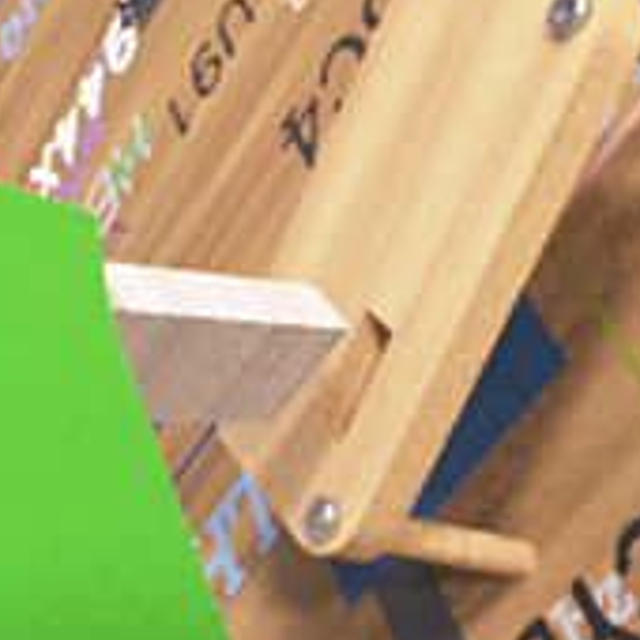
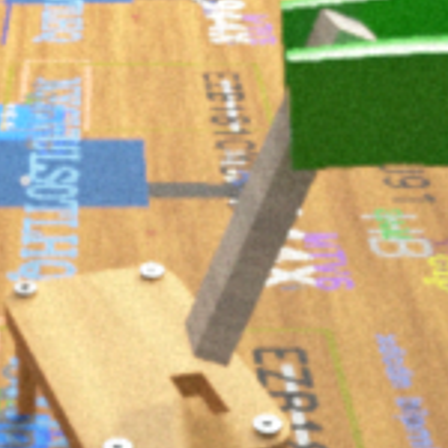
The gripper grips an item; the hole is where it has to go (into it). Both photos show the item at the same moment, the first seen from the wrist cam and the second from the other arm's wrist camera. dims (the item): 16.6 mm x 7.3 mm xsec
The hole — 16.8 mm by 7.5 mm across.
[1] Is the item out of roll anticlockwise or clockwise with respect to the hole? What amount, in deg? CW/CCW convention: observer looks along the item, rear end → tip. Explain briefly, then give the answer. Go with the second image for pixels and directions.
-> Across its tip, its midline runs from (188, 339) to (222, 350)
Matched to the hole, that would run from (189, 342) to (220, 348)
So it's rolled about 16° clockwise
Final answer: clockwise, 16°
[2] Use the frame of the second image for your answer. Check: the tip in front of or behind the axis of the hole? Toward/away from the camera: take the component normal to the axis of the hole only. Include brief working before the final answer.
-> The second image: tip at (205, 345), hole at (198, 393)
The first image: tip at (292, 355), hole at (352, 377)
Let g be the gap along the axis, d the offset away from the second image's camera, and s the offset to the right in the second image
s ≈ 0.5 mm
In the second image it looks 9.7 mm out along the axis: 0.85 g + 0.52 d = 9.7
In the first image it looks 7.6 mm out along the axis: 0.81 g - 0.4 d - 0.43 s = 7.6
Solving: g = 10.4 mm, d = 1.6 mm
Final answer: behind
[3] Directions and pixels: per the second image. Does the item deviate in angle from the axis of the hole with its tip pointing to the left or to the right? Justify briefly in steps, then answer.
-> Tip at (205, 345)
50 mm back along its center line: (311, 108)
If it were straight, that would be at (222, 101)
The difference has a component of 90.9 px to the right
At about 5.59 px/mm, that's 90.9 / 5.59 = 16.3 mm
Its rear end leans asin(16.3 / 50) = 19° that way, so its tip points to the left
Final answer: left
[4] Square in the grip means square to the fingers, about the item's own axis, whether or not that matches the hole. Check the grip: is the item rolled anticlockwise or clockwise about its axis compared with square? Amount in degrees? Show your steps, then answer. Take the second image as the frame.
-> Across its tip, its midline runs from (188, 339) to (222, 350)
Square in the fingers, that would run from (188, 339) to (222, 351)
So it's rolled about 2° anticlockwise
Final answer: anticlockwise, 2°
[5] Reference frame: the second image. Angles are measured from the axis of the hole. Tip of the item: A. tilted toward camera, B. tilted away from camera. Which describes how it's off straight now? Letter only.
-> A
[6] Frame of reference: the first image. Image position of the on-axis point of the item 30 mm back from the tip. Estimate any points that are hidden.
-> (125, 344)
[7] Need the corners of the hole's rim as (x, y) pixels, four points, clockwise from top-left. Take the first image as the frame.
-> (365, 306), (394, 332), (338, 448), (312, 418)
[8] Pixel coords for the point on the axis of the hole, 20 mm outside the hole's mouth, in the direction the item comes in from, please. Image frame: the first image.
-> (220, 343)
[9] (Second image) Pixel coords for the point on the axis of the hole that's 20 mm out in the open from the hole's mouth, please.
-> (205, 306)
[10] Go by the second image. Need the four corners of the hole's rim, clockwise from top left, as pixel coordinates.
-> (167, 375), (201, 370), (231, 412), (195, 417)
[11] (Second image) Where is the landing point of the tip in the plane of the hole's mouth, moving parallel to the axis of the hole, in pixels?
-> (201, 389)
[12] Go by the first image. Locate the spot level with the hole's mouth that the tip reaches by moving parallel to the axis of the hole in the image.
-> (360, 372)
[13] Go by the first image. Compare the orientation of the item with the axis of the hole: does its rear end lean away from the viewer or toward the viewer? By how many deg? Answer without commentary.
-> toward, 20°
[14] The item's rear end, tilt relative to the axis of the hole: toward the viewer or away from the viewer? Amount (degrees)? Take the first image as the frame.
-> toward, 20°
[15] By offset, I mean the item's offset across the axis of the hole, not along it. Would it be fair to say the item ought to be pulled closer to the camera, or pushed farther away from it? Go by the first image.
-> pushed
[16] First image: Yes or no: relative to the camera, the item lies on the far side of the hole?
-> No
